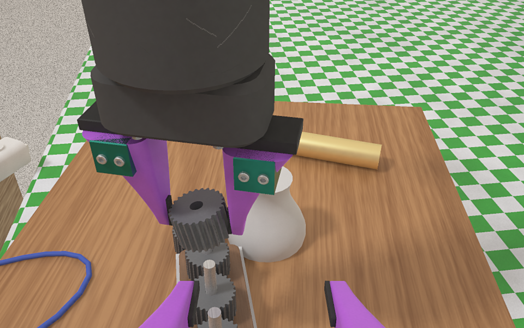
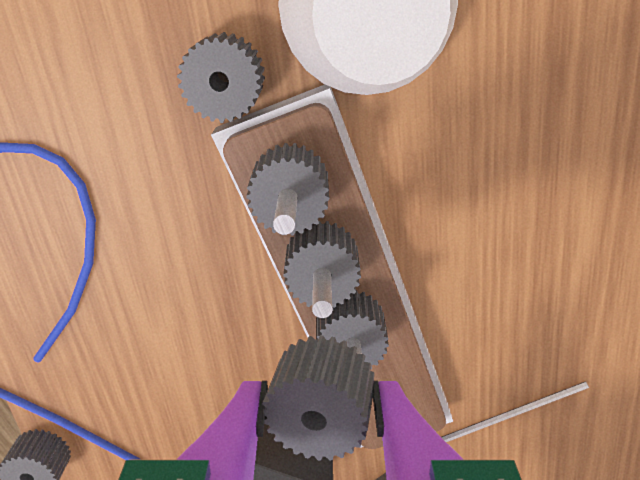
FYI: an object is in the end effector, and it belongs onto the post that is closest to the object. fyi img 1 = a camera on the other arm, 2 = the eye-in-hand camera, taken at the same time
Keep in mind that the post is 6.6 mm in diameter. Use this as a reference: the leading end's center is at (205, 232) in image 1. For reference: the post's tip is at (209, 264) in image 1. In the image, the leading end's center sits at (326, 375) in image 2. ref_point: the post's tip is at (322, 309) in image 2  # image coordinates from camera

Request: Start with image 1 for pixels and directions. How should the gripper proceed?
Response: Swing the object's back end 11° right and 3° towards the camera, pivoting on its leading end. Move the object 1 mm right and 5 mm away from the camera. Then slide it straight on.
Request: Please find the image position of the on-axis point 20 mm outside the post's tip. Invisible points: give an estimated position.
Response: (207, 237)
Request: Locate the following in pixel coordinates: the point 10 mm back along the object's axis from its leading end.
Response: (200, 217)
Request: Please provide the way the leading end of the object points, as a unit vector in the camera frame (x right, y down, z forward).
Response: [0.18, 0.82, 0.55]
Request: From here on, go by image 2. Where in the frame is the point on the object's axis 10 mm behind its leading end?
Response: (319, 399)
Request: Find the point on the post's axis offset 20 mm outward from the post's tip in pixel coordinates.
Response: (322, 346)
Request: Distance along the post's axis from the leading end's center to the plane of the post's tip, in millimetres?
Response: 28 mm
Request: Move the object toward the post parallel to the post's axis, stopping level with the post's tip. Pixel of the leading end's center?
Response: (325, 320)
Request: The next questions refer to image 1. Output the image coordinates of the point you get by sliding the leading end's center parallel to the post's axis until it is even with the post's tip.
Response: (208, 270)
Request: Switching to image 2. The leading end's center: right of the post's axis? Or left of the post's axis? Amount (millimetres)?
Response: 1 mm right
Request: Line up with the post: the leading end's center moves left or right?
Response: left
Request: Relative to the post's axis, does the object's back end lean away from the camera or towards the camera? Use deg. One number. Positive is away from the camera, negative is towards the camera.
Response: +1
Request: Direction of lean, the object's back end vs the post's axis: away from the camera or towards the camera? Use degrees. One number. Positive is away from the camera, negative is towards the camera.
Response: +1
